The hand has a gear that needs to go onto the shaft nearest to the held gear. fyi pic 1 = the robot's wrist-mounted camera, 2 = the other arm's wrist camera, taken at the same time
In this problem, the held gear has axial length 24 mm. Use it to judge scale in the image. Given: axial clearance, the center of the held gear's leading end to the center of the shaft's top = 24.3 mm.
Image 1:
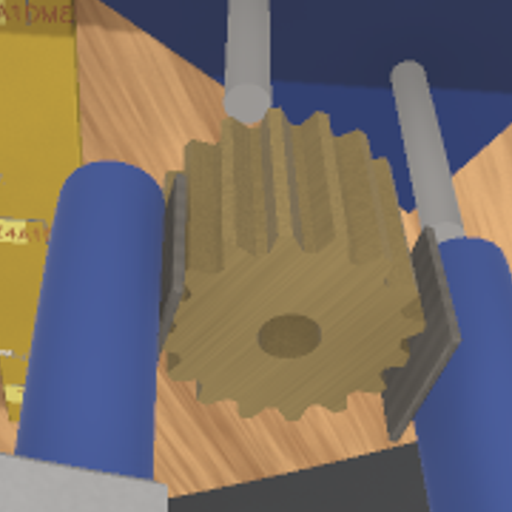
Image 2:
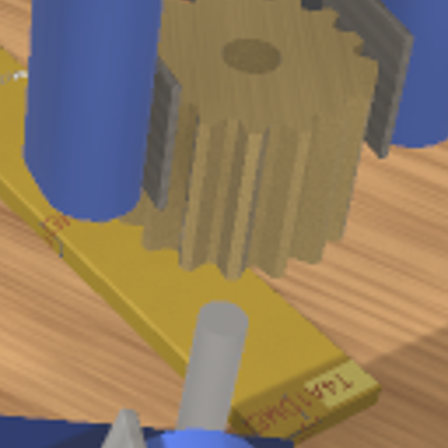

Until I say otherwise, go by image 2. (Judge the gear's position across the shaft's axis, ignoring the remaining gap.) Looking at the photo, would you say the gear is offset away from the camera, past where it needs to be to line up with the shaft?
No
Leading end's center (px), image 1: (278, 205)
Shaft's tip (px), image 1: (247, 103)
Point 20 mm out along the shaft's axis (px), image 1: (246, 185)
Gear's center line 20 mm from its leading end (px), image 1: (287, 314)
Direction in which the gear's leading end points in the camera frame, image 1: [-0.06, -0.53, 0.85]
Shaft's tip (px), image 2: (223, 318)
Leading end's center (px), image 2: (229, 199)
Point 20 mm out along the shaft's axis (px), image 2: (246, 211)
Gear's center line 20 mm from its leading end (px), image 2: (248, 78)
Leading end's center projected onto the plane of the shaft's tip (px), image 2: (202, 331)
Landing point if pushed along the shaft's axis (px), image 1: (275, 102)
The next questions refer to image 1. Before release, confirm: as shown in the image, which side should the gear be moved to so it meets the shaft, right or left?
Left
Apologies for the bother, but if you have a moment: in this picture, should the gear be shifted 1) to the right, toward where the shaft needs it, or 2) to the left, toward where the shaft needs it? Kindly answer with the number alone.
2
